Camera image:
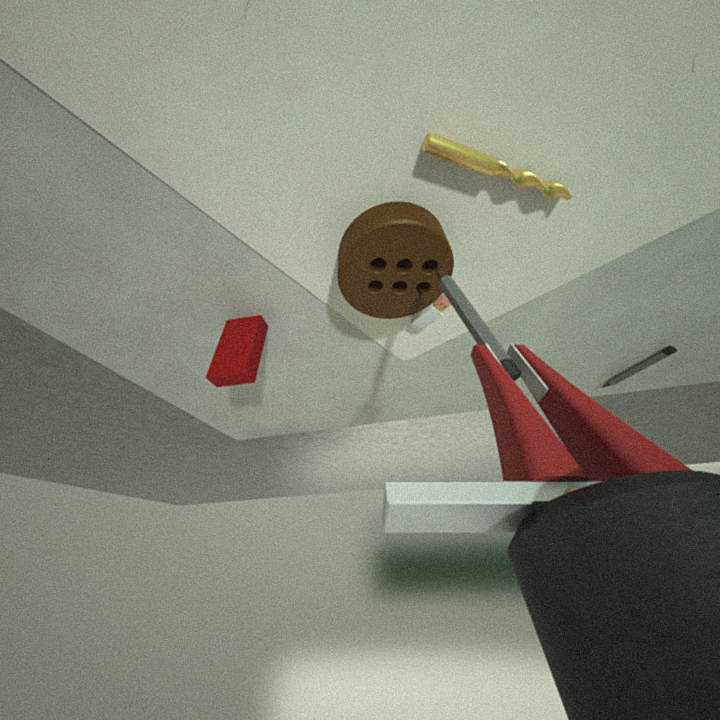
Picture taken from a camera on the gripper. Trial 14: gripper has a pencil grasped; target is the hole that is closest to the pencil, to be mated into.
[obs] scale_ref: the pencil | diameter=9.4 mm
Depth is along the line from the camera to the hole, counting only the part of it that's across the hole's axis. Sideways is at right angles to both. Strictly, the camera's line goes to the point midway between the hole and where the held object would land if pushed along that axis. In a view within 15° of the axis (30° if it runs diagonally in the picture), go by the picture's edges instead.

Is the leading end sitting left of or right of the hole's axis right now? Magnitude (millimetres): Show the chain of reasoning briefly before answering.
Leading end at (436, 268), hole at (429, 267)
Gap along the axis ≈ 7.5 mm
Pushed straight in, it lands at (434, 262)
Its miss has a component of 5.8 px right
Scale that way ≈ 1.51 px/mm
Offset = 5.8 / 1.51 = 3.8 mm
Final answer: Right, 3.8 mm
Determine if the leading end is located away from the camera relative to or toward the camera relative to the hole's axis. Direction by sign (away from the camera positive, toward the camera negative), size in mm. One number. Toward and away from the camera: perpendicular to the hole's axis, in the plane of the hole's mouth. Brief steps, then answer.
Leading end at (436, 268), hole at (429, 267)
Gap along the axis ≈ 7.5 mm
Pushed straight in, it lands at (434, 262)
Its miss has a component of 3.0 px toward the camera
Scale that way ≈ 1.16 px/mm
Offset = 3.0 / 1.16 = 2.6 mm
Final answer: -2.6
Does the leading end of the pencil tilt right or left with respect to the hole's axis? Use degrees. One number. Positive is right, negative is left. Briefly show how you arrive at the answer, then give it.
Leading end at (436, 268)
50 mm back along its center line: (471, 318)
If it were straight, that would be at (454, 321)
The difference has a component of 17.2 px right
At about 1.89 px/mm, that's 17.2 / 1.89 = 9.1 mm
Its tail end leans asin(9.1 / 50) = 10° that way, so its leading end points left
Final answer: -10
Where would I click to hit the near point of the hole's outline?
(427, 261)
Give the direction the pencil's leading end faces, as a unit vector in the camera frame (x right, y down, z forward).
[-0.23, -0.78, 0.59]
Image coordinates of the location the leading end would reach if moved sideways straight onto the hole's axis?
(431, 273)
